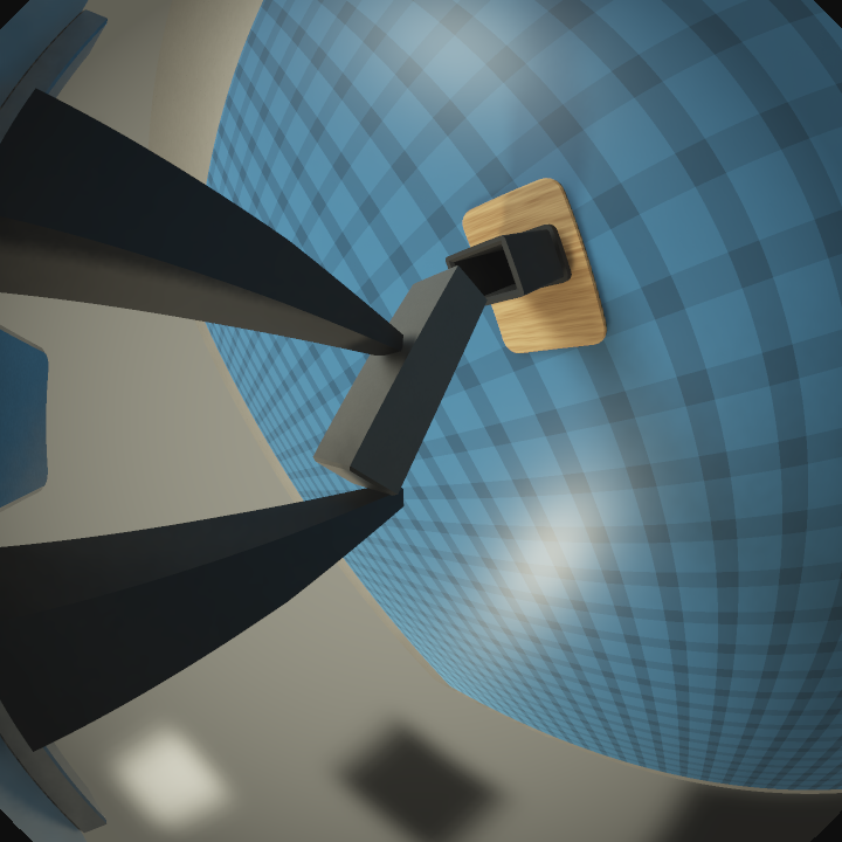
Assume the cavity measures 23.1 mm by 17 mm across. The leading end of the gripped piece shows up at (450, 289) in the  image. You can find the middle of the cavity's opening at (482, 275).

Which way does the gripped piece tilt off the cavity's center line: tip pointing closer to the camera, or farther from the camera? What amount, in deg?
closer, 1°
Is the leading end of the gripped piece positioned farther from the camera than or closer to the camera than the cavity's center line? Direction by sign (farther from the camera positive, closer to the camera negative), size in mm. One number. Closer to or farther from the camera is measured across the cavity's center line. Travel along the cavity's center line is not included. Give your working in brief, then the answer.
Tip at (450, 289), cavity at (482, 275)
Gap along the axis ≈ 17.3 mm
Pushed straight in, it lands at (478, 279)
Its miss has a component of 5.2 px farther from the camera
Scale that way ≈ 2.17 px/mm
Offset = 5.2 / 2.17 = 2.4 mm
Answer: +2.4
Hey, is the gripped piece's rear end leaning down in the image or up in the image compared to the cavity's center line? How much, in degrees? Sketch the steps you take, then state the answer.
Tip at (450, 289)
50 mm back along its center line: (382, 415)
If it were straight, that would be at (326, 339)
The difference has a component of 94.7 px down in the image
At about 3.77 px/mm, that's 94.7 / 3.77 = 25.1 mm
Its rear end leans asin(25.1 / 50) = 30° that way, so its tip points up in the image
Answer: down, 30°
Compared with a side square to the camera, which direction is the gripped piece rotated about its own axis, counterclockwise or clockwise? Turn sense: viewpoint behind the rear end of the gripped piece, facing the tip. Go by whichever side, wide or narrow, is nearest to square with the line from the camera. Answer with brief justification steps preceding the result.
Across its tip, its midline runs from (436, 275) to (462, 303)
Square to the camera, that would run from (431, 279) to (468, 299)
So it's rolled about 30° clockwise
Answer: clockwise
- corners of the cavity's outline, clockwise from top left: (452, 262), (499, 244), (515, 290), (467, 303)
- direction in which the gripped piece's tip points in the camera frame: [0.40, -0.85, 0.33]
